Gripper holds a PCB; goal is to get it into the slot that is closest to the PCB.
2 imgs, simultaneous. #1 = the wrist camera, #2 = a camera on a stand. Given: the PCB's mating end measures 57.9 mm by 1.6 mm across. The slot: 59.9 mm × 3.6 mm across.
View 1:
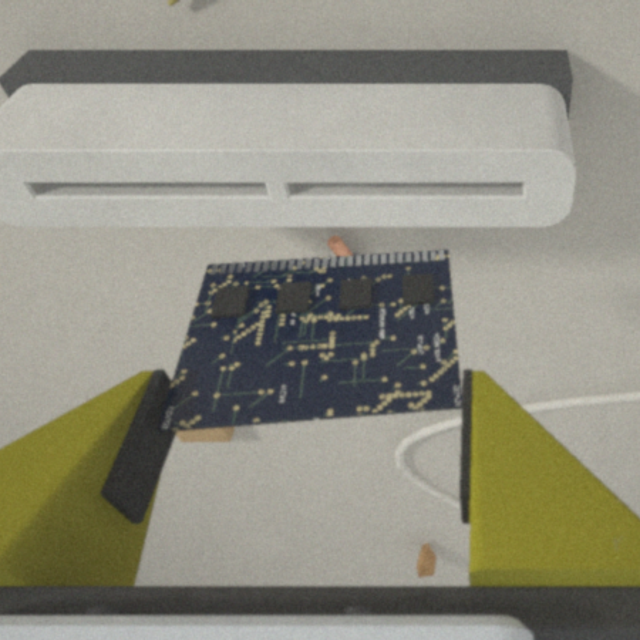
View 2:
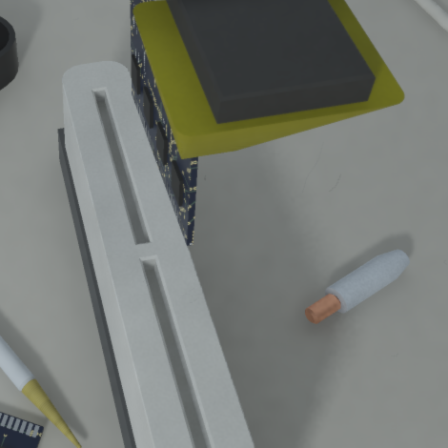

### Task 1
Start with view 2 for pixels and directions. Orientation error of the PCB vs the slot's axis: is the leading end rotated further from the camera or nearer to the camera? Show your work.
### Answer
If it were straight, the PCB would be seen about 39° from end-on
It's seen about 44° from end-on
Its tail end leans 44 - 39 = 5° further from the camera, so its leading end points nearer to the camera
So: Nearer
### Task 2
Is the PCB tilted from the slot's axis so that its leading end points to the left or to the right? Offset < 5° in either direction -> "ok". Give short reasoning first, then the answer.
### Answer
Leading end at (159, 163)
20 mm back along its center line: (160, 108)
If it were straight, that would be at (163, 113)
The difference has a component of 3.5 px to the left
At about 4.0 px/mm, that's 3.5 / 4.0 = 0.9 mm
Its tail end leans asin(0.9 / 20) = 3° that way, so its leading end points to the right
So: ok
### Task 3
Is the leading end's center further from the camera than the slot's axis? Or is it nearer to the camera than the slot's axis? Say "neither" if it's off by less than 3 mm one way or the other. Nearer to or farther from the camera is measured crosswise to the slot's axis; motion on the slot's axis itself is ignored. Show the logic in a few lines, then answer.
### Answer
View 2: leading end at (159, 163), slot at (119, 159)
View 1: leading end at (330, 258), slot at (405, 190)
Let g be the gap along the axis, d the offset away from view 2's camera, and s the offset to the right in view 2
s ≈ 11.2 mm
In view 2 it looks -0.6 mm out along the axis: 0.63 g + 0.78 d - 0.03 s = -0.6
In view 1 it looks -15.8 mm across the axis (right is positive): 1.0 d - 0.06 s = -15.8
Solving: g = 18.3 mm, d = -15.1 mm
So: Nearer
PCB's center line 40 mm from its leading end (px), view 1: (316, 387)
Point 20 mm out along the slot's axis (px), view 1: (398, 241)
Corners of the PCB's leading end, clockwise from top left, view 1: (211, 263), (445, 249), (445, 254), (213, 268)
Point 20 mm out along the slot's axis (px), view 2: (121, 115)
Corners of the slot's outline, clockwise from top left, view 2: (93, 90), (104, 88), (150, 240), (137, 242)
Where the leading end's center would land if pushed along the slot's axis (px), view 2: (156, 202)
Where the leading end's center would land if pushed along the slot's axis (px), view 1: (341, 212)
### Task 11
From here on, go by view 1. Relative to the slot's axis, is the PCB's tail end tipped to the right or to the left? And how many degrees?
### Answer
Right, 5°
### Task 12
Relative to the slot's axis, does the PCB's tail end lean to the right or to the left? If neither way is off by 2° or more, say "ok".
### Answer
Right
